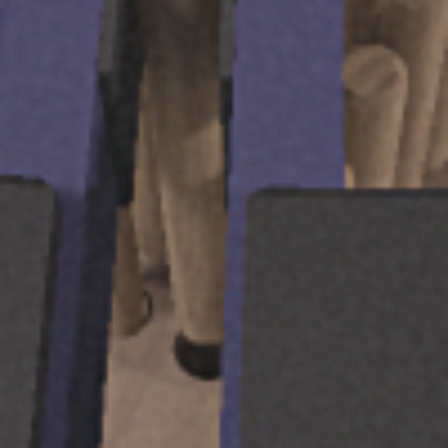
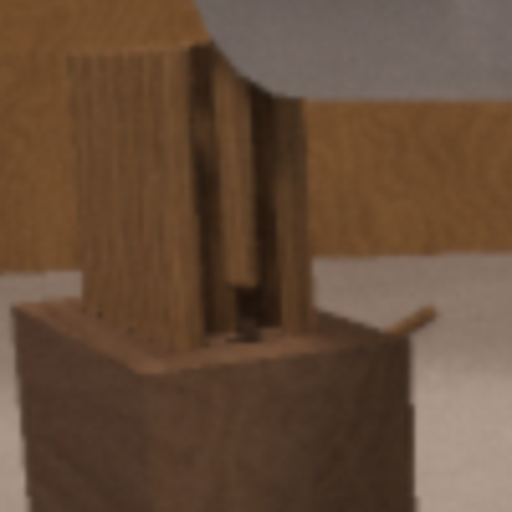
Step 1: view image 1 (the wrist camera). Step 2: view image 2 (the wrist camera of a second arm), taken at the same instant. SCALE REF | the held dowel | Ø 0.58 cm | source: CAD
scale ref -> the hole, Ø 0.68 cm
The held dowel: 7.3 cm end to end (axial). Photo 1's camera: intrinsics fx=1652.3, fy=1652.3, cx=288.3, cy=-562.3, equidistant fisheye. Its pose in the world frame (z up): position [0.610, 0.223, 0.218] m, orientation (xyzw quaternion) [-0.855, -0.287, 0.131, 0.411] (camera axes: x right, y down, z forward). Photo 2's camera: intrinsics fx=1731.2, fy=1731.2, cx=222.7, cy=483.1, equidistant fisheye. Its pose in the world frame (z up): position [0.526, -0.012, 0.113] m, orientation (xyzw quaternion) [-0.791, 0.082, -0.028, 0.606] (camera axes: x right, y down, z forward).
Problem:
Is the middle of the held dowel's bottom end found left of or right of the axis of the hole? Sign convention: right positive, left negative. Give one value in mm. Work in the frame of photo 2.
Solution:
0

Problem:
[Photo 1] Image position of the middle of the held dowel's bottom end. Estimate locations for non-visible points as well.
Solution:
(207, 317)

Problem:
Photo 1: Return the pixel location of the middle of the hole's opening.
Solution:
(208, 348)

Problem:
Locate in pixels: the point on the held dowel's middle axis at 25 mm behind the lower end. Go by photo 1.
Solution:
(199, 210)

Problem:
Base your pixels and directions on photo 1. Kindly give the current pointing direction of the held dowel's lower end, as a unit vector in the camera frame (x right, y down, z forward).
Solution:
[-0.01, 0.78, 0.63]

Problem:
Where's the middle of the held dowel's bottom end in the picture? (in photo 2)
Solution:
(241, 287)

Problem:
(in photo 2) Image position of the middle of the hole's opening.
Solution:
(244, 339)

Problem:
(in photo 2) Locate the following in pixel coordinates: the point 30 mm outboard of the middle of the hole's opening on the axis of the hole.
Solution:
(234, 157)

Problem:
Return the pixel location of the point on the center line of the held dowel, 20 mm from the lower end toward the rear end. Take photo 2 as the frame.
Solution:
(235, 165)

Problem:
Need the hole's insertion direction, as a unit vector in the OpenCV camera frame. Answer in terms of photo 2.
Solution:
[0.06, 0.96, 0.26]

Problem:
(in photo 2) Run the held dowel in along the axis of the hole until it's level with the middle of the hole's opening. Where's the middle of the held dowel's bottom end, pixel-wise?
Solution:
(244, 339)

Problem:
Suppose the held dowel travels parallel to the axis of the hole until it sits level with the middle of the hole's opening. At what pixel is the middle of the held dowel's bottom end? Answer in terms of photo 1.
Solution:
(210, 348)

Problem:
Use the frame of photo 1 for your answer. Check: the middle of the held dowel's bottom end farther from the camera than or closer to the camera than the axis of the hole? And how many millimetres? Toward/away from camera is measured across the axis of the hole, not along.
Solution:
0 mm

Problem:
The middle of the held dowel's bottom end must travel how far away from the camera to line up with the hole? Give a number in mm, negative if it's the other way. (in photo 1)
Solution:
0
